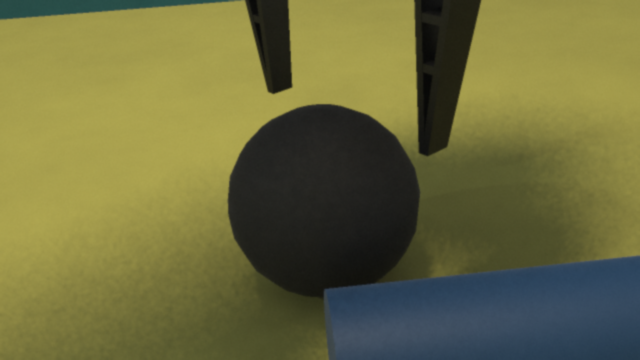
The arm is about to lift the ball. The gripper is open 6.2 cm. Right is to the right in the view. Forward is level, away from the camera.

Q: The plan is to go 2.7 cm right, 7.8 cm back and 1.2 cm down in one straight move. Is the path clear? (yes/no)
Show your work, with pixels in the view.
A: Path of the gripper's tip: [348, 116] to [499, 317]
Height above the table: 5.0 cm to 3.8 cm
After 1.5 cm, a finger hits the ball at [287, 116].
Answer: no
